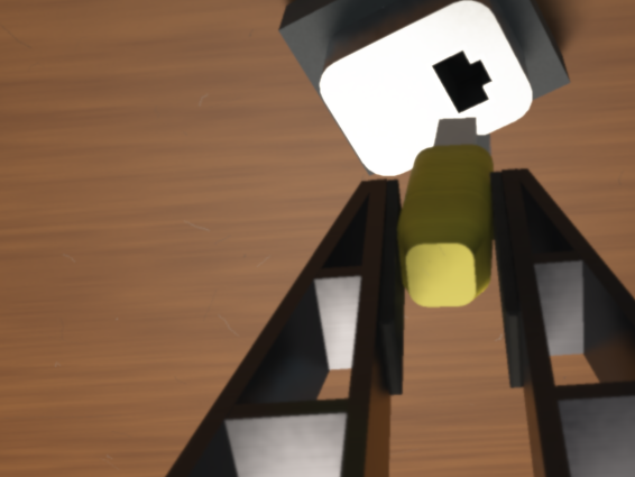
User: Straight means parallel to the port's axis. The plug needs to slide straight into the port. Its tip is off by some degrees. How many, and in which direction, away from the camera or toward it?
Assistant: 6 degrees, away from the camera.
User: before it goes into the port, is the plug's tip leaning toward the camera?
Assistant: no
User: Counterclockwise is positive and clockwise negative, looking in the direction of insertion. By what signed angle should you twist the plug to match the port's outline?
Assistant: +23°
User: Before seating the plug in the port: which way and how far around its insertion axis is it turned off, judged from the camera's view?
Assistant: clockwise 23°
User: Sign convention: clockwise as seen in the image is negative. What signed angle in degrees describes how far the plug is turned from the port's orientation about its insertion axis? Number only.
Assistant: -23
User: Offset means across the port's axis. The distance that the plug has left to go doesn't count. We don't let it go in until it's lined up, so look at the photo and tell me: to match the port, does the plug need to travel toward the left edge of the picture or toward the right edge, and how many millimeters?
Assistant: Toward the right edge, 1 mm
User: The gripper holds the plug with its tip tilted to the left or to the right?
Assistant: The tip is tilted to the right.
